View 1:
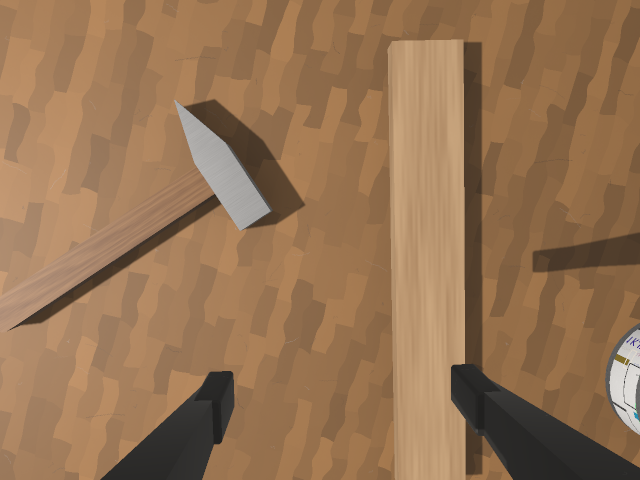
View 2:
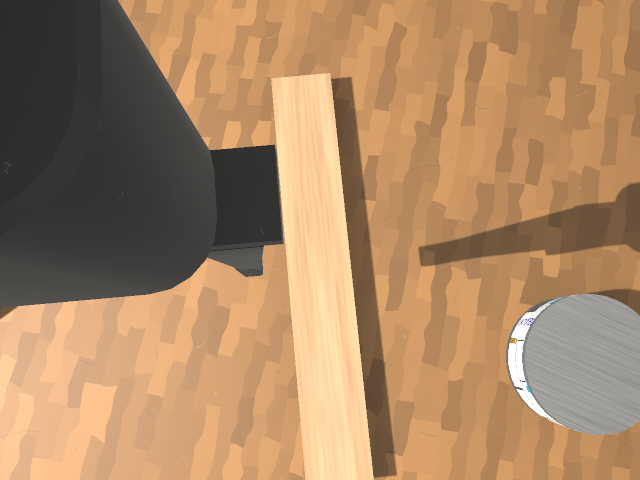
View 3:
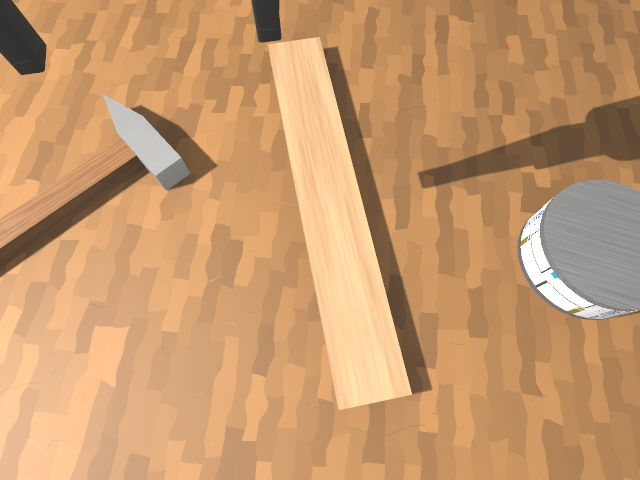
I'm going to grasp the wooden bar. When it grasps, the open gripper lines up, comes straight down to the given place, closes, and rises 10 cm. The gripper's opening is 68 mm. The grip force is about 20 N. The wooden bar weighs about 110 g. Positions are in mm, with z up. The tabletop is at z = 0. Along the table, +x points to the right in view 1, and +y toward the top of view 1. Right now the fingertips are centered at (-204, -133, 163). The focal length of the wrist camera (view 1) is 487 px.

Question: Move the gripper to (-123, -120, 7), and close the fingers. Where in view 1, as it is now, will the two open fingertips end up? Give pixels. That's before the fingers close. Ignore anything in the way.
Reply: (398, 275) and (505, 272)

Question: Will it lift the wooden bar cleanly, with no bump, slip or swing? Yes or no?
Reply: No
